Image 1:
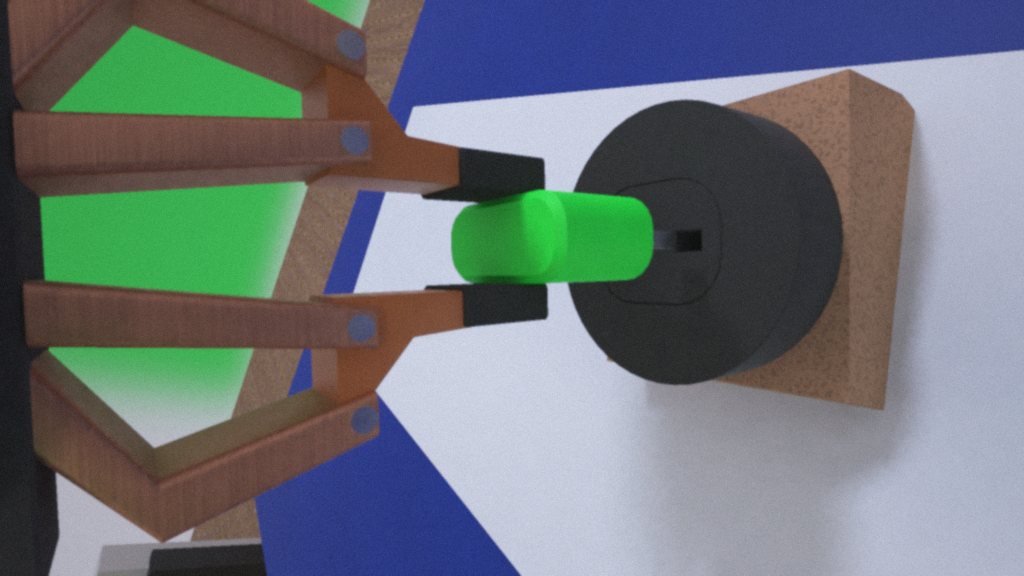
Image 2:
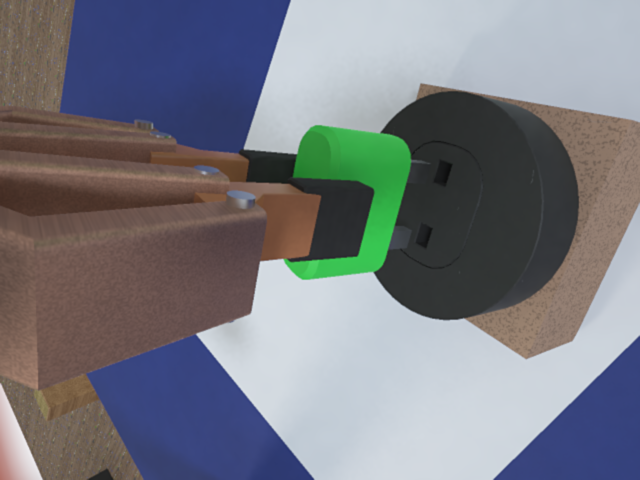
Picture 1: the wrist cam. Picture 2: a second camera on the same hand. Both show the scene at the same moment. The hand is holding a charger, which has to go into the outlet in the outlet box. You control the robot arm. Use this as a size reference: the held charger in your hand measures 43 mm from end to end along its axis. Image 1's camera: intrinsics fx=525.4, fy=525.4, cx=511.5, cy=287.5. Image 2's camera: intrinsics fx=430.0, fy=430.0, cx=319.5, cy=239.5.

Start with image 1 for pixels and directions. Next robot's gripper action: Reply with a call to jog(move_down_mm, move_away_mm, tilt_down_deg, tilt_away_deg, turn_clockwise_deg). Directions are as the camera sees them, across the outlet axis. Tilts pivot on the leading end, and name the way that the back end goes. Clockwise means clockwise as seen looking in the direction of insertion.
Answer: jog(0.1, 0.0, 0, 0, 0)
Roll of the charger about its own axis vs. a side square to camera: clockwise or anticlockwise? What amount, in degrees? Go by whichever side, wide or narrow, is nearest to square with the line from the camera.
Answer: anticlockwise, 4 degrees
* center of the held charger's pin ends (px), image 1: [631, 242]
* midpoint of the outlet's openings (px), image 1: [652, 243]
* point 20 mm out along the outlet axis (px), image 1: [600, 242]
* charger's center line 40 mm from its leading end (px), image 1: [508, 240]
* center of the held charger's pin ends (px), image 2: [415, 205]
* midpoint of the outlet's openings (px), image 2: [432, 205]
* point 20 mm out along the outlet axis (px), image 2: [389, 205]
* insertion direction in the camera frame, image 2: [0.81, -0.04, 0.59]
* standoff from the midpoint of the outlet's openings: 8.5 mm
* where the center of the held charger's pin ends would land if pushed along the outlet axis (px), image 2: [432, 205]
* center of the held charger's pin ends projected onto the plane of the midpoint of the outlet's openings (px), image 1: [652, 243]
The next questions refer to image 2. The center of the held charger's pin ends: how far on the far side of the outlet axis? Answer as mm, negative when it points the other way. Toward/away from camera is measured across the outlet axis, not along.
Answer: -0.1
